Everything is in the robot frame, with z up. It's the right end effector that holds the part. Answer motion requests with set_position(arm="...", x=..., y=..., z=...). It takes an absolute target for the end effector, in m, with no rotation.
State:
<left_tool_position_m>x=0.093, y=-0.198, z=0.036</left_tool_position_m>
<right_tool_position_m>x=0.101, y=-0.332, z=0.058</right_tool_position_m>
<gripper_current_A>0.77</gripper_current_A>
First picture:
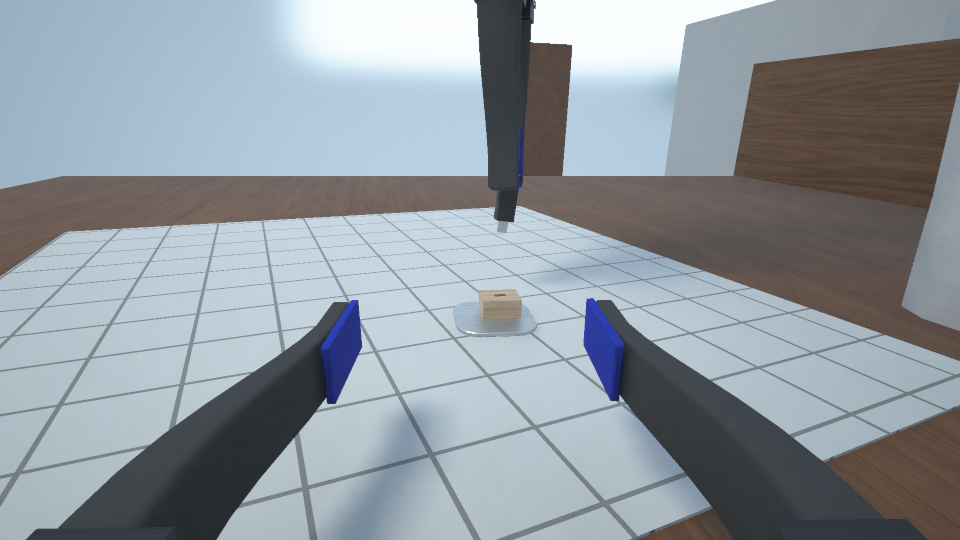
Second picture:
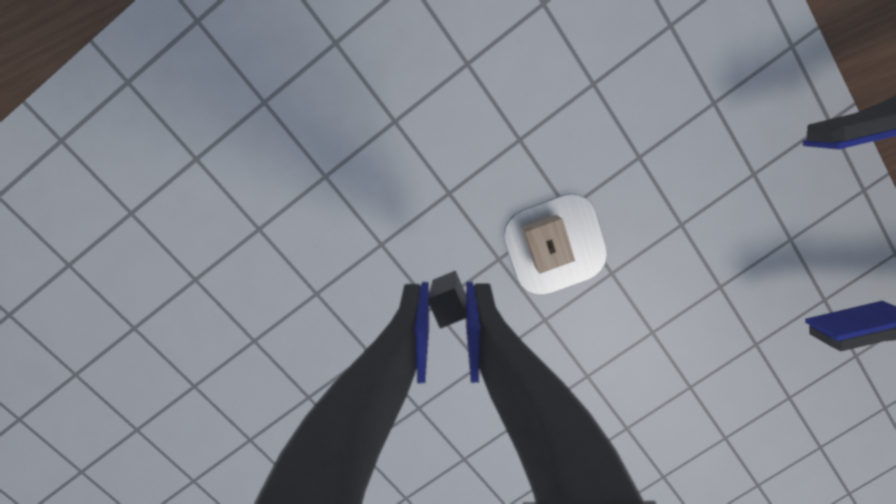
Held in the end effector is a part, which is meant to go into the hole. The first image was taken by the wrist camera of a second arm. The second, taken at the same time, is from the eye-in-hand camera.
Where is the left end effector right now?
x=0.093, y=-0.198, z=0.036

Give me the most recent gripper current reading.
0.77 A
